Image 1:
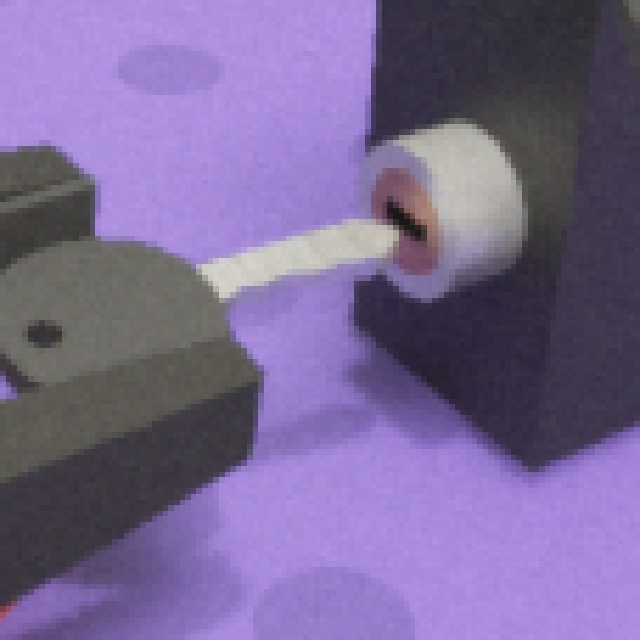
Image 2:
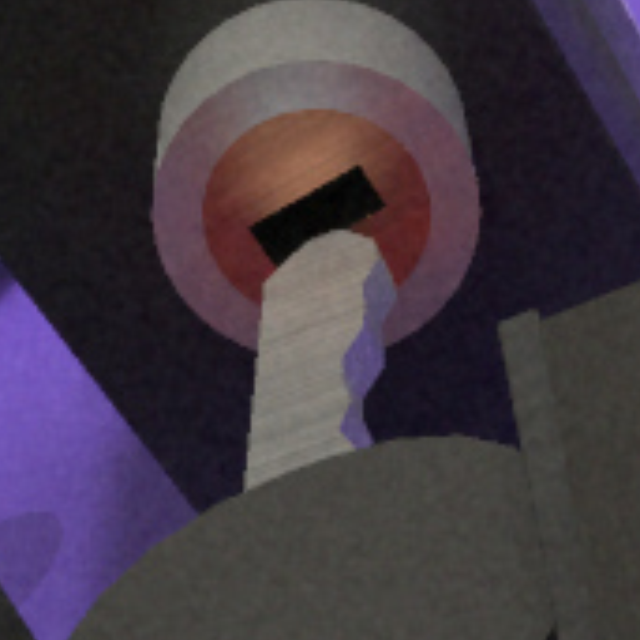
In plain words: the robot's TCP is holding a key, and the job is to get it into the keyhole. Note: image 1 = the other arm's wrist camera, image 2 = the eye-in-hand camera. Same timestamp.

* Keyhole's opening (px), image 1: (405, 222)
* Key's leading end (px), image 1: (391, 238)
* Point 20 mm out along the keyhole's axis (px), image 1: (262, 273)
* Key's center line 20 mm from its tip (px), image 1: (241, 285)
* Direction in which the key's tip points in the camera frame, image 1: [0.85, -0.24, 0.46]
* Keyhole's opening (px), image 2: (317, 216)
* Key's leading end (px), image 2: (333, 254)
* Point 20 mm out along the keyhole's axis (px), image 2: (325, 392)
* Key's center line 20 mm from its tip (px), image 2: (323, 447)
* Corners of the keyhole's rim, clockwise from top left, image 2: (247, 227), (359, 163), (387, 206), (276, 269)
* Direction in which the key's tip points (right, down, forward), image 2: [-0.02, -0.57, 0.82]
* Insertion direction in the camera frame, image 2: [-0.07, -0.54, 0.84]
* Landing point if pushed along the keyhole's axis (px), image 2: (332, 239)
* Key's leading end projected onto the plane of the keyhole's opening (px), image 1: (404, 234)
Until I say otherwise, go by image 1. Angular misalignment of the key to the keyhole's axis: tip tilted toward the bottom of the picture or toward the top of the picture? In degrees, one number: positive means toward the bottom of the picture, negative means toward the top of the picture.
2
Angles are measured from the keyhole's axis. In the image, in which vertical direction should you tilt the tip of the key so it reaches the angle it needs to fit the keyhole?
Up
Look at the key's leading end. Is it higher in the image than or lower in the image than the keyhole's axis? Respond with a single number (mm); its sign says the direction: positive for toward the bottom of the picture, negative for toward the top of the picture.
1
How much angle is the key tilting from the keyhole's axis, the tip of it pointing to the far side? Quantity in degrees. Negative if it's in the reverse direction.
-3
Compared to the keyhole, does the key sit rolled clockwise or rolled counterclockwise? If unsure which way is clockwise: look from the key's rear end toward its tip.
Clockwise
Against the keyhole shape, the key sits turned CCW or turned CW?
CW
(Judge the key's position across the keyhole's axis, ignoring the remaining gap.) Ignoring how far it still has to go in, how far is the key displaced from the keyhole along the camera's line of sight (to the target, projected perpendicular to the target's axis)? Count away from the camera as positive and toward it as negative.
+1 mm
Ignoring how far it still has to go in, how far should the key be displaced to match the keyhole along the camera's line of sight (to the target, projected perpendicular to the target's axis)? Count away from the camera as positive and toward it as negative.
-1 mm
